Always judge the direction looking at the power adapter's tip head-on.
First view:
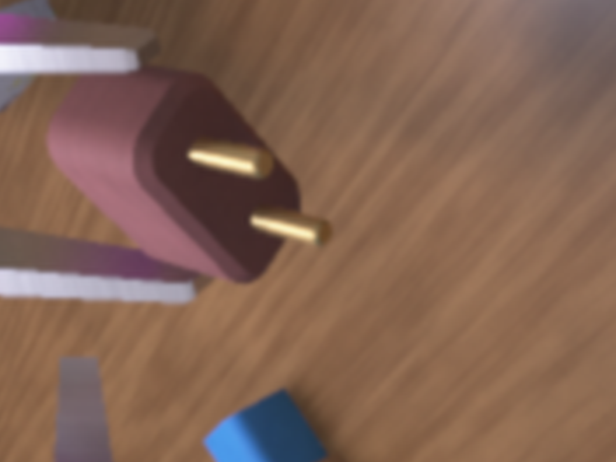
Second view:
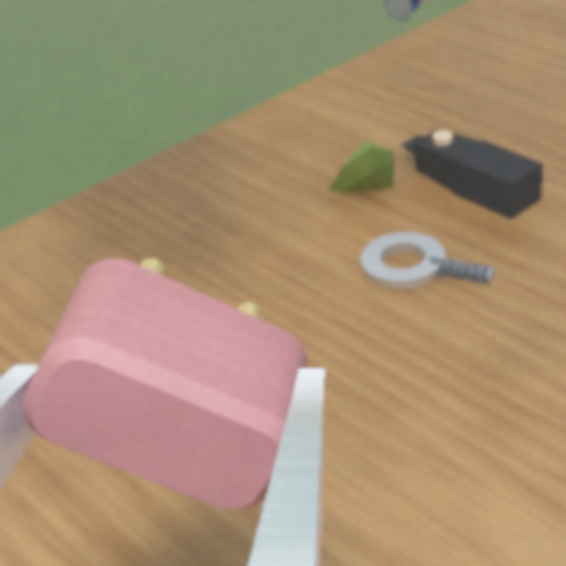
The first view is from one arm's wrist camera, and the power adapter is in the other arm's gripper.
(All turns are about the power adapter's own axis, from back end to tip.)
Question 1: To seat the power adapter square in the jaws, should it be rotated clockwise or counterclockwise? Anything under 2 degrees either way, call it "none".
clockwise
